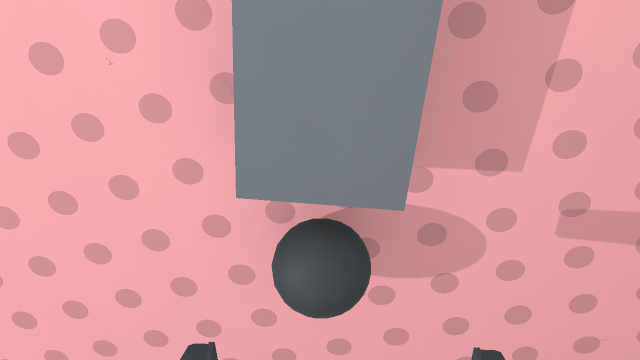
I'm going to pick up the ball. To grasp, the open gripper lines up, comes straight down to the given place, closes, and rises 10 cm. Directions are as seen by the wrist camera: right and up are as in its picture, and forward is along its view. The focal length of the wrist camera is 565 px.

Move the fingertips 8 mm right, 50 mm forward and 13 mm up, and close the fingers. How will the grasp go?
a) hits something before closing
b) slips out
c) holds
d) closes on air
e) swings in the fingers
c

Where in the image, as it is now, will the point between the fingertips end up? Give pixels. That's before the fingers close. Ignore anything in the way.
(360, 277)

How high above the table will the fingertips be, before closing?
21 mm

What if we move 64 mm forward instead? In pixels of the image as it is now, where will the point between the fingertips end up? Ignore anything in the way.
(335, 304)

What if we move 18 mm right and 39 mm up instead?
(412, 208)

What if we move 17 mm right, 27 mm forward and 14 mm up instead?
(394, 285)

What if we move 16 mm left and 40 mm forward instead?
(289, 319)
